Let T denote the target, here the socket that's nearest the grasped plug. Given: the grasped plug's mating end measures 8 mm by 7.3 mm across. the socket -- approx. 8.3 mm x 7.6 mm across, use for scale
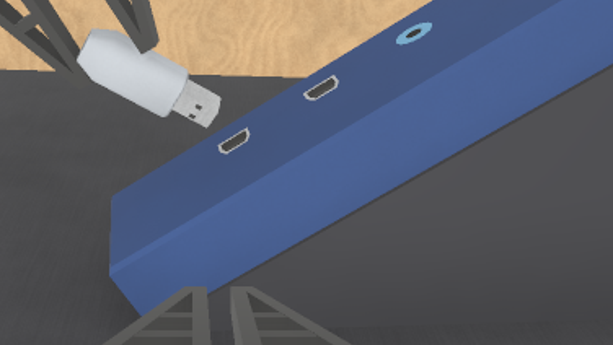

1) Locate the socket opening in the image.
(234, 142)

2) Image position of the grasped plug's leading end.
(213, 114)

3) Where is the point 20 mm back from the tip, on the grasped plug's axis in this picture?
(151, 80)

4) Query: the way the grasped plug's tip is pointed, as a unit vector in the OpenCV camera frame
[0.86, 0.41, 0.29]

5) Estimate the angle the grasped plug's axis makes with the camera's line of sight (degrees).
76

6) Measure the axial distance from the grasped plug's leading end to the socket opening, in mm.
10.4

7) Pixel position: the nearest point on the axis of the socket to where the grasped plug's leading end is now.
(216, 112)

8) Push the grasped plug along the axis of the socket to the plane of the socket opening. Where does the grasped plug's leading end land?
(231, 143)

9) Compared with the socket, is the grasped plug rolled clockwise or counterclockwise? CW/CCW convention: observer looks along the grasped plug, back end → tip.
clockwise

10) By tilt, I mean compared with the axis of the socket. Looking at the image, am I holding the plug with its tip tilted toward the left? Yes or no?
No

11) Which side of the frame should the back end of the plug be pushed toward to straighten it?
Right
